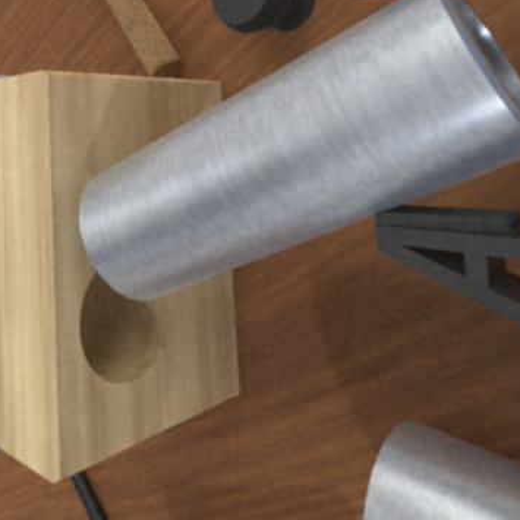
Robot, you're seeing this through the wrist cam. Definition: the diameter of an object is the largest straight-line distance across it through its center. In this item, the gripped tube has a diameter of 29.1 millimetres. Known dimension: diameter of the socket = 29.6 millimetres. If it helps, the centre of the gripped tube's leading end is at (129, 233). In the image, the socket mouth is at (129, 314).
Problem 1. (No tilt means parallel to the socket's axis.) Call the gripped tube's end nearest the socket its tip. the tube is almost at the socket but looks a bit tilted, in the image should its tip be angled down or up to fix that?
its tip should be angled up.
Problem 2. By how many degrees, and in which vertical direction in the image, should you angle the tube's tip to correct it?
23° up
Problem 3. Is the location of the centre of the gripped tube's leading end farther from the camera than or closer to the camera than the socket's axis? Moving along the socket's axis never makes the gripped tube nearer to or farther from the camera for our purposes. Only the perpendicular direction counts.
closer
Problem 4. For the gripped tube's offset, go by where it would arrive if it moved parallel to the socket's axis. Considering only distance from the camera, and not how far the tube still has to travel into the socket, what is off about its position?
It is too close to the camera
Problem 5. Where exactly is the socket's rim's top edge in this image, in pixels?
(139, 250)
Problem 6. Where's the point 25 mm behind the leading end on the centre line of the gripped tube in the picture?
(217, 191)
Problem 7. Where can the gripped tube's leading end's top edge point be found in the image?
(122, 173)
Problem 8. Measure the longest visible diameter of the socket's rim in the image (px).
135
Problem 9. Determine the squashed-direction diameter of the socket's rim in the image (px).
91
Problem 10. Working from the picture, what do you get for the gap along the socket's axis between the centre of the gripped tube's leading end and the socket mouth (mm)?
7
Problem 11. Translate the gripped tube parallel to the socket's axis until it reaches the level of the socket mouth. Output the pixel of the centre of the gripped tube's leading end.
(107, 230)
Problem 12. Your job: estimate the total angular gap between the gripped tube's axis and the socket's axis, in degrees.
23
